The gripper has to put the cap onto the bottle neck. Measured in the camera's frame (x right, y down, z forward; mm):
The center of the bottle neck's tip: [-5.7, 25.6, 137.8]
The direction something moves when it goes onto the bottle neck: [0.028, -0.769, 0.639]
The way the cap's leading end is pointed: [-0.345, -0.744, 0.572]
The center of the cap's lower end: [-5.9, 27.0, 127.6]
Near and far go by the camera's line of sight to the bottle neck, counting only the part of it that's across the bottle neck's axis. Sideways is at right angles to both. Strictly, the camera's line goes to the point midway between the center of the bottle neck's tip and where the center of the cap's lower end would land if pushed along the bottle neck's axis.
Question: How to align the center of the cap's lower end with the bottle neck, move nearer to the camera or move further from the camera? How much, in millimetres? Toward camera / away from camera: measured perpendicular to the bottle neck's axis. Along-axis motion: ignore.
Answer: Further, 7.0 mm
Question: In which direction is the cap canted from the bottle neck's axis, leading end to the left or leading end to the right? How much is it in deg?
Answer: Left, 22°
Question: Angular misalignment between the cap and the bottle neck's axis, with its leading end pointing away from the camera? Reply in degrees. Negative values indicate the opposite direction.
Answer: -1
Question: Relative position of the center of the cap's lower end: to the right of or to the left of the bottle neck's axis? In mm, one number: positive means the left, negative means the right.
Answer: 0.5
